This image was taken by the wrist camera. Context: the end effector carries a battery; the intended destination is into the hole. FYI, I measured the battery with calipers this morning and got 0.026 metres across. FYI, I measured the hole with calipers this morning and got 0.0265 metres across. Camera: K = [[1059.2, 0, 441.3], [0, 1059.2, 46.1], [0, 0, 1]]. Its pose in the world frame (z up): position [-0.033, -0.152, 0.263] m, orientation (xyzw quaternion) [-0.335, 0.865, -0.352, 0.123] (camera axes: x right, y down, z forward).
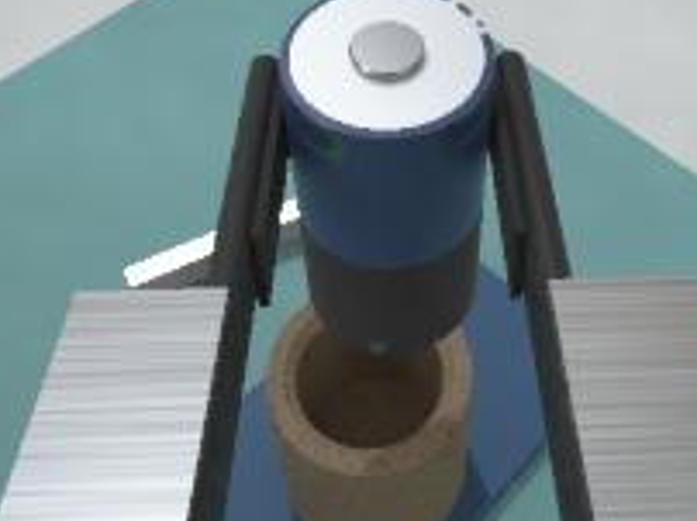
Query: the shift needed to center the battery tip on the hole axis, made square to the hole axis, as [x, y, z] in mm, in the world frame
[4.3, 1.9, 0.0]
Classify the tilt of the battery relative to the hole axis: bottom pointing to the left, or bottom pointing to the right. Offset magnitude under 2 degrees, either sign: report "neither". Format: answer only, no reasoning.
neither
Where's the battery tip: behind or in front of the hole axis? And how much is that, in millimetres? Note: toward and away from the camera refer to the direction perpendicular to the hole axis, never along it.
In front, 1.8 mm
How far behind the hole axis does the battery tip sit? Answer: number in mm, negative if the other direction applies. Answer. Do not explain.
-1.8
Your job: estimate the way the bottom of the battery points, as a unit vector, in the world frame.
[0.00, 0.00, -1.00]
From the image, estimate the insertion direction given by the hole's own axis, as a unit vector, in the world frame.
[0.00, 0.00, -1.00]
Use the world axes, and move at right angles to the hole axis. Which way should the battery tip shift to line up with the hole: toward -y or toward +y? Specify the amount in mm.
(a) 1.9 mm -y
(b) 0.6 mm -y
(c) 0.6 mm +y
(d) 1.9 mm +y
d
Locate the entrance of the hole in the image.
[369, 371]
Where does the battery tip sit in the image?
[392, 277]
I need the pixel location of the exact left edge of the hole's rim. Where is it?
[294, 375]
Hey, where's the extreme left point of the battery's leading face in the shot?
[307, 282]
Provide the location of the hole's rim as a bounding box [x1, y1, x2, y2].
[294, 305, 443, 444]
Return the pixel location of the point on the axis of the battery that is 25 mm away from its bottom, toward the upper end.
[390, 179]
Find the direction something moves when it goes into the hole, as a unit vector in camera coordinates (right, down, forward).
[-0.02, 0.69, 0.72]
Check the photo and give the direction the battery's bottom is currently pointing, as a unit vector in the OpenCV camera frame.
[-0.02, 0.69, 0.72]
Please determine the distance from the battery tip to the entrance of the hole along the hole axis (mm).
33.6 mm
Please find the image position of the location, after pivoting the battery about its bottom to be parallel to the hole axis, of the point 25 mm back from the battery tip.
[390, 180]
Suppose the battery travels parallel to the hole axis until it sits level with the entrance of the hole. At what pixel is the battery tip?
[394, 379]
